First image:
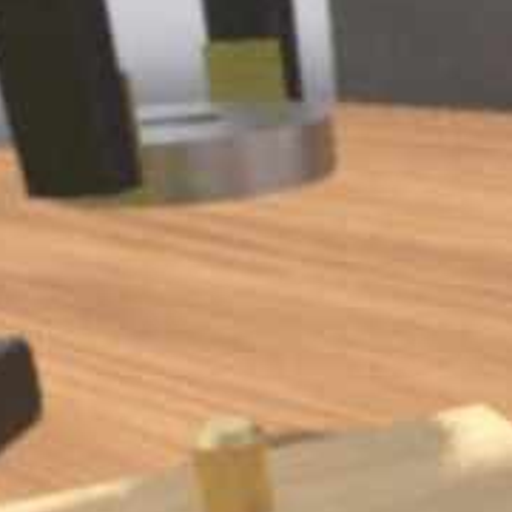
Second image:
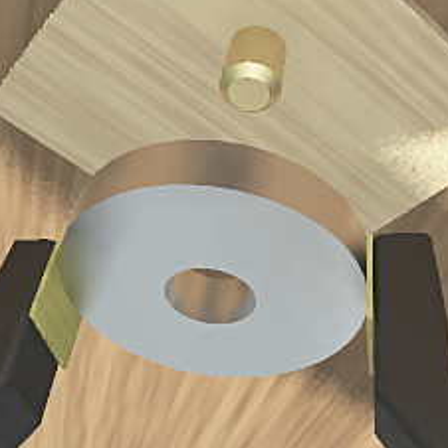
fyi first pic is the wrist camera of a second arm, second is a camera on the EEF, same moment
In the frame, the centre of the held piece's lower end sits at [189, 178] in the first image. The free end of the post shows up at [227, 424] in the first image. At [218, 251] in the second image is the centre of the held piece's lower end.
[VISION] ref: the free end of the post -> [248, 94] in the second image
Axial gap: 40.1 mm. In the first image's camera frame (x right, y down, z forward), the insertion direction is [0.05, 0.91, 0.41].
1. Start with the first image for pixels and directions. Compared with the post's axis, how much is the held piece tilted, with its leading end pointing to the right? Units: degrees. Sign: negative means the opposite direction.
0.0

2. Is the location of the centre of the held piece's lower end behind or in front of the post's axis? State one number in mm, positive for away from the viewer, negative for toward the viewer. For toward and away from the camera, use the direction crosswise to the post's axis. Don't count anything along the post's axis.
0

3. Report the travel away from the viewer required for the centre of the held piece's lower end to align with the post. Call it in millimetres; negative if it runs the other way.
0

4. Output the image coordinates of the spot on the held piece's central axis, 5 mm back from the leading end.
[184, 145]

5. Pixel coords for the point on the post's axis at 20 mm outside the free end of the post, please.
[210, 307]

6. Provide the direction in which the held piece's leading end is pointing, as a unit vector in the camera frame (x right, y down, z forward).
[0.05, 0.91, 0.41]

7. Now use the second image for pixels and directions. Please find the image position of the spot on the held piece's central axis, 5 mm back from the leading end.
[213, 277]

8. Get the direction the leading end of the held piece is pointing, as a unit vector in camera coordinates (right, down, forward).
[0.04, -0.71, 0.70]

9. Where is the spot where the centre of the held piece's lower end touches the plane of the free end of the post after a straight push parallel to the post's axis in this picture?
[248, 92]

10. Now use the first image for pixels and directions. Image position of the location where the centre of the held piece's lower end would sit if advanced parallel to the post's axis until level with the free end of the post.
[224, 424]
